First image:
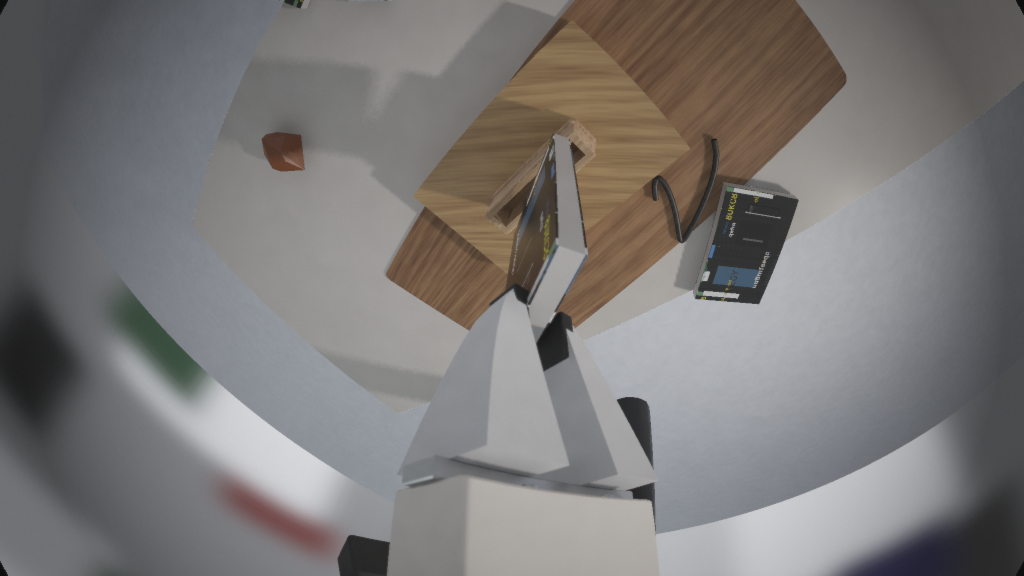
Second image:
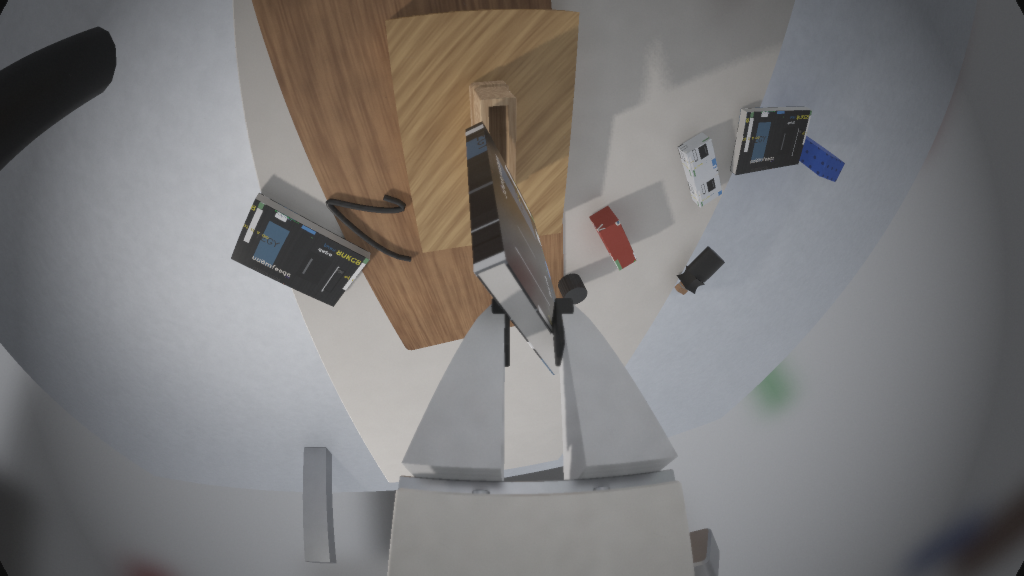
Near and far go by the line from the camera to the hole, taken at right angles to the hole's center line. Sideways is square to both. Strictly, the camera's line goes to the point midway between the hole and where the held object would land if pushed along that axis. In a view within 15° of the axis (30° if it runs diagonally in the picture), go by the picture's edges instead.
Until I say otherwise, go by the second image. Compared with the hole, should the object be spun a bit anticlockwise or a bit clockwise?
clockwise
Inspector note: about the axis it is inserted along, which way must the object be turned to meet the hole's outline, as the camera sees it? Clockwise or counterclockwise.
clockwise
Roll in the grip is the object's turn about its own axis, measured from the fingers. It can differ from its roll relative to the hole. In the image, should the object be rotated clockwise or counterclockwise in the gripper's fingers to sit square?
clockwise
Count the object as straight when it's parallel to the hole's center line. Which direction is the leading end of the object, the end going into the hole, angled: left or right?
right
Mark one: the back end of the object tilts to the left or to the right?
left
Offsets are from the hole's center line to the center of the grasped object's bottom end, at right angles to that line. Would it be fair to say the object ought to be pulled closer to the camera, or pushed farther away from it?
pulled
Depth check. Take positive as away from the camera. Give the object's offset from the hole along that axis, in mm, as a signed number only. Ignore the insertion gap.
+4
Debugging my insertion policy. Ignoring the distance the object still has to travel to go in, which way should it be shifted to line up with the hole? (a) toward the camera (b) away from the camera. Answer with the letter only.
a
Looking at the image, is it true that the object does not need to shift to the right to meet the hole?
No
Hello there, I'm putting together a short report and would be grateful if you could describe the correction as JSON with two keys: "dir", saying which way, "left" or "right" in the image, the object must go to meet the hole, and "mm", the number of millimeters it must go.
{"dir": "right", "mm": 2}
